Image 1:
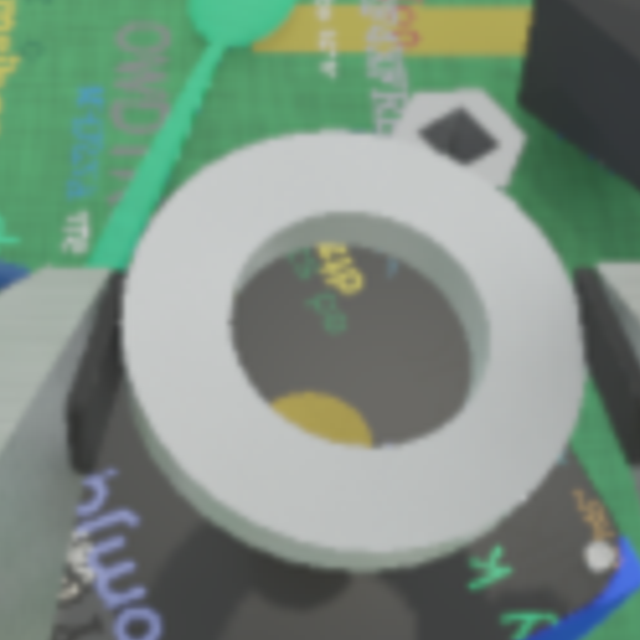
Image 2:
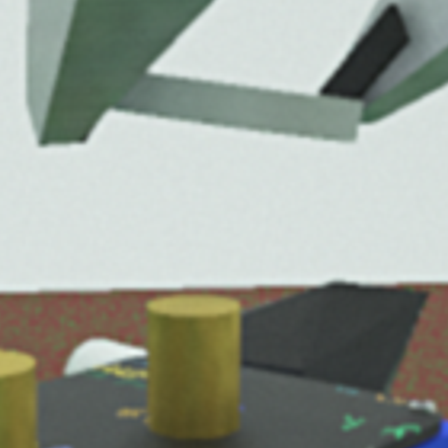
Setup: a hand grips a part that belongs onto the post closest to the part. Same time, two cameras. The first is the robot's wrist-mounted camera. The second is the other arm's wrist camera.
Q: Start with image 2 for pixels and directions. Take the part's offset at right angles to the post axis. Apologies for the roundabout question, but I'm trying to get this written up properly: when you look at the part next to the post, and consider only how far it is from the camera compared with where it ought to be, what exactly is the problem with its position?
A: It's too far from the camera
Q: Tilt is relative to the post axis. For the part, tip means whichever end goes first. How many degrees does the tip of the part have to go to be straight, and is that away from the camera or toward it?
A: 5°, away from the camera
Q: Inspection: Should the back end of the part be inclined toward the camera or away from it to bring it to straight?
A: The back end should be inclined 5° toward the camera.
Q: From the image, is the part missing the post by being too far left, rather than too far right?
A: No
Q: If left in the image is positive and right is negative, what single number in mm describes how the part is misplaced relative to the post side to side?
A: -4.2 mm
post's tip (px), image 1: (309, 450)
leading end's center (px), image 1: (349, 353)
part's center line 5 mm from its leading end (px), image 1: (358, 332)
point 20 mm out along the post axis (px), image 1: (307, 391)
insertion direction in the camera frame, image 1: [0.00, 0.65, 0.76]
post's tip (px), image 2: (193, 305)
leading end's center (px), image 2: (217, 123)
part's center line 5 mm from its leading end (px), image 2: (222, 94)
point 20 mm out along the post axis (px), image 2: (193, 192)
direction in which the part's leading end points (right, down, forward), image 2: [-0.13, 0.98, 0.16]
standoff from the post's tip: 31.6 mm
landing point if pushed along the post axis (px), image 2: (217, 303)
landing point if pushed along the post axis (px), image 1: (343, 454)
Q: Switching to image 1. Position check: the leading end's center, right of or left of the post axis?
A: right
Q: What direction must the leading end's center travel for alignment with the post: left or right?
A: left
